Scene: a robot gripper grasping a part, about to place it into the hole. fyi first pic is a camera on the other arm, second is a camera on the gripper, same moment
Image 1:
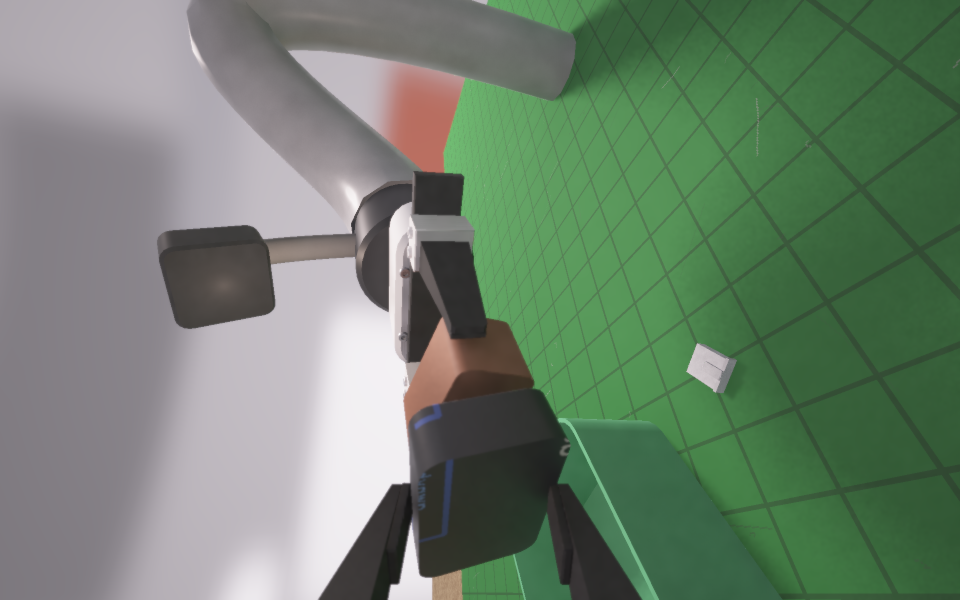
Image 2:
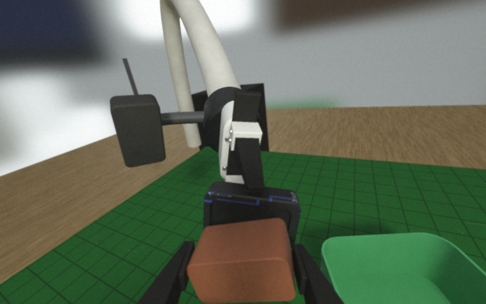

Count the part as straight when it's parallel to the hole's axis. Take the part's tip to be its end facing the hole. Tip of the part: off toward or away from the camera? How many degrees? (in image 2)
Toward, 3°

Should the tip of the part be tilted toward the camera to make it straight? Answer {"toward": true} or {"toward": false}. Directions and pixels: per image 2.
{"toward": false}

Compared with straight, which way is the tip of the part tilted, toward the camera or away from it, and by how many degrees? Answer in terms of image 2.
Toward the camera, 3°

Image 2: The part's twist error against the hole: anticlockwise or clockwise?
The twist error is anticlockwise.

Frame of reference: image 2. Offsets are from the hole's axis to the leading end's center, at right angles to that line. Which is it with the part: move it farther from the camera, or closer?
Move it closer to the camera, 2.8 mm.

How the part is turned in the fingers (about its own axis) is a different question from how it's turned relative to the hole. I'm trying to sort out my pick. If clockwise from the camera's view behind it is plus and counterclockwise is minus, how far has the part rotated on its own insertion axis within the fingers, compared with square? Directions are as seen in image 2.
-16°
